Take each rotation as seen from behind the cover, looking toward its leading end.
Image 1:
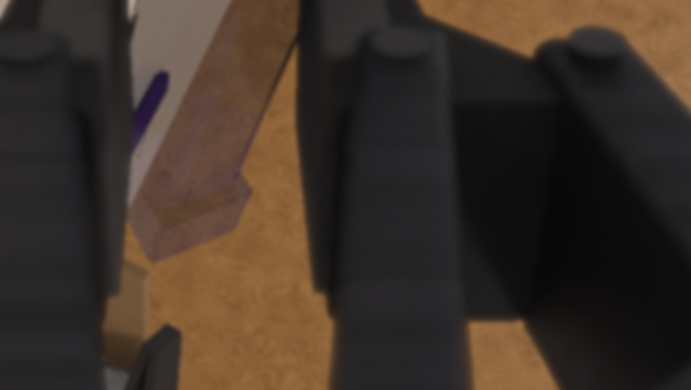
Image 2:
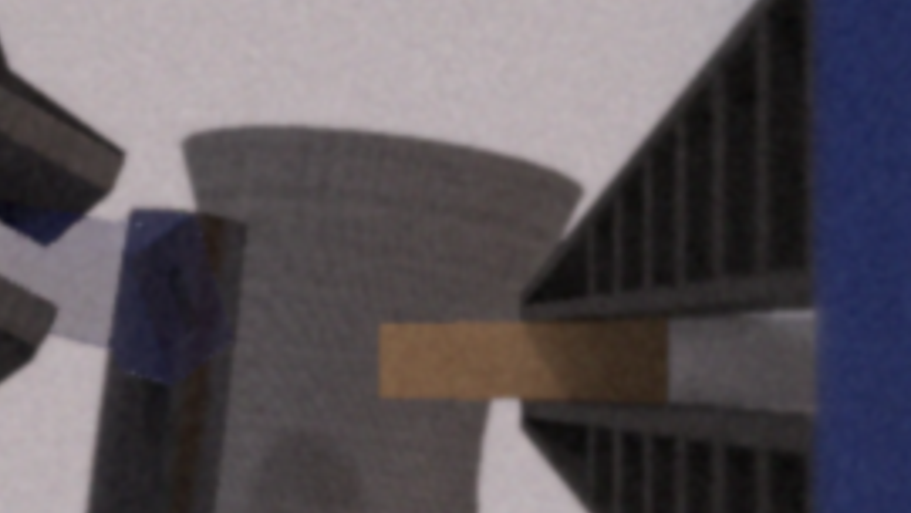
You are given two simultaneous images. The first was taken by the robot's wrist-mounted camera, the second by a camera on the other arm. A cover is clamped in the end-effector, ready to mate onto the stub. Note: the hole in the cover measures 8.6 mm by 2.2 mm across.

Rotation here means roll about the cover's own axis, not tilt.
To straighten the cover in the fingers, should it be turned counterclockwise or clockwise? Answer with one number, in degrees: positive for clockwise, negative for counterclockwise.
27.3
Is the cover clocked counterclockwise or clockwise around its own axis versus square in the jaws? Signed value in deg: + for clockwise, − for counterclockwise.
-27.3
